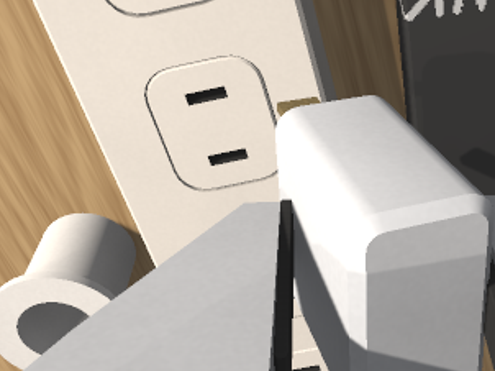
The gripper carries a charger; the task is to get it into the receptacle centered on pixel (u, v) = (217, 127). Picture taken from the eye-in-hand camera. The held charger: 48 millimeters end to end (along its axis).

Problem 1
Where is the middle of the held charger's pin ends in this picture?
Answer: [298, 140]
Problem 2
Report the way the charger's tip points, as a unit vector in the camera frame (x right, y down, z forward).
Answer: [-0.33, -0.42, 0.85]
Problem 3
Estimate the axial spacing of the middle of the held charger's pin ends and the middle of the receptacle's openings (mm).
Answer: 12.9
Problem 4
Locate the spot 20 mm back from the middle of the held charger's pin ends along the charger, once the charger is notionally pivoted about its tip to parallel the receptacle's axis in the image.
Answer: [297, 217]
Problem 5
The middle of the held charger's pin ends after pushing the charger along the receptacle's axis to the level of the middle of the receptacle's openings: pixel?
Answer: [298, 101]
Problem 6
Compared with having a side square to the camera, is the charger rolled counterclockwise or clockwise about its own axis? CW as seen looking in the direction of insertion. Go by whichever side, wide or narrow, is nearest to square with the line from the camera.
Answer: clockwise
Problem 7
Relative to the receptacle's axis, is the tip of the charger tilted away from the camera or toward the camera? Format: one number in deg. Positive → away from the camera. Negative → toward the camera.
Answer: 8.1
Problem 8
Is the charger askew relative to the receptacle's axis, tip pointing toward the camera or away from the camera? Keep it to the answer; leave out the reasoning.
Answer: away
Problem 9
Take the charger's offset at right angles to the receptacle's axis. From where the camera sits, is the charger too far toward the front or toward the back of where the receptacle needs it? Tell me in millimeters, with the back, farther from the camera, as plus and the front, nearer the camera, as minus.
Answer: -6.9 mm
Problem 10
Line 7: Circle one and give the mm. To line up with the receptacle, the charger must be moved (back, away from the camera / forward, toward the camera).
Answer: Back, away from the camera, 6.9 mm
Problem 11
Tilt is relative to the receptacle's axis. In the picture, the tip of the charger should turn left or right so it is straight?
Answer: right
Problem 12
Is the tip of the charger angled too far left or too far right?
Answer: Too far left
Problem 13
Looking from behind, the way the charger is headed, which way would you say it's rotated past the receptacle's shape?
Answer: Clockwise.
